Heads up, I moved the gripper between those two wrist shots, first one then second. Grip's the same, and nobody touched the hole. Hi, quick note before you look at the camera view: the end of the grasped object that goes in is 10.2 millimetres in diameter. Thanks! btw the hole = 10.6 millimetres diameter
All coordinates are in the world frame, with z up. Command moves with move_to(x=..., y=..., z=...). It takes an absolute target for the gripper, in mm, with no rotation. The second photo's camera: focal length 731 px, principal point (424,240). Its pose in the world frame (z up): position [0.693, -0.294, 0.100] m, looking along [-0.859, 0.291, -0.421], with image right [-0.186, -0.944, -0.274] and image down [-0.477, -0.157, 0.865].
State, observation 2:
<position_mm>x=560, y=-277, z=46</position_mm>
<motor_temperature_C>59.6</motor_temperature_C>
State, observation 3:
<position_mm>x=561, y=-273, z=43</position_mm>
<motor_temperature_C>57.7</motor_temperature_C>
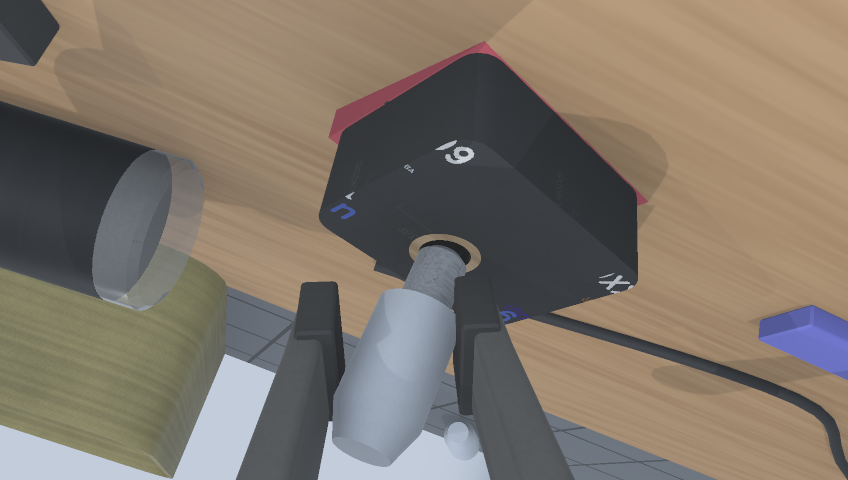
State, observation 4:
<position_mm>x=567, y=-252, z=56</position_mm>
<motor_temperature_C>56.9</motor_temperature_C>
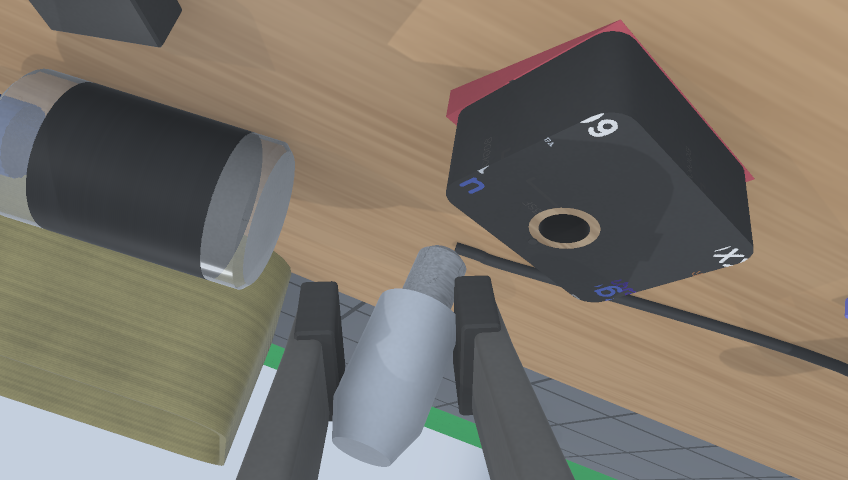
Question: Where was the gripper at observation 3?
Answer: x=561, y=-273, z=43

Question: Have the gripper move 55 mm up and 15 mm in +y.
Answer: move_to(x=567, y=-237, z=111)
